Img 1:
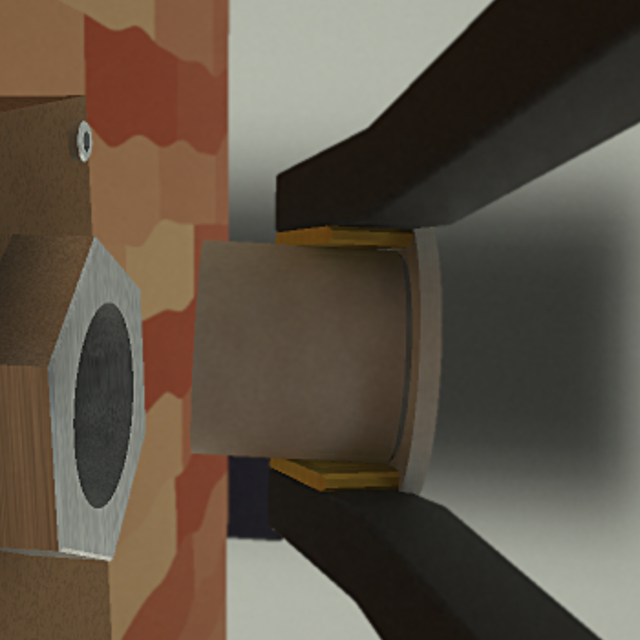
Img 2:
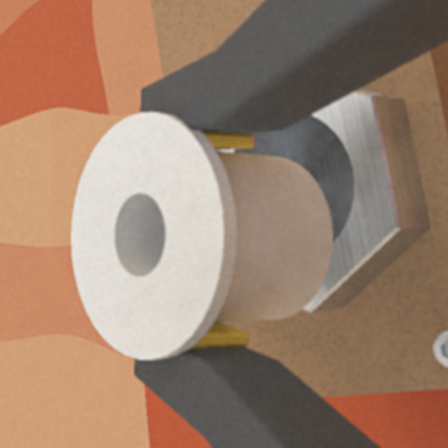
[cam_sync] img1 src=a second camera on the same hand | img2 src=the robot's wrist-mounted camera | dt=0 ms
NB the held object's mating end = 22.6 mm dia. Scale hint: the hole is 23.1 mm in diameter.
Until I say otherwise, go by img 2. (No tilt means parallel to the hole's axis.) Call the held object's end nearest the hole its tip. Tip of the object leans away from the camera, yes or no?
No
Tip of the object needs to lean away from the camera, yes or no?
Yes
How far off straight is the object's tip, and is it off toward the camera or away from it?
9°, toward the camera
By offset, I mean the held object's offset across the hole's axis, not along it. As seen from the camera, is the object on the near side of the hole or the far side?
near
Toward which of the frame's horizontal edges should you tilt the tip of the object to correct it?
Toward the top edge
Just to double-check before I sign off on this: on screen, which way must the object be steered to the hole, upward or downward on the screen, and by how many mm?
Upward, 7.4 mm
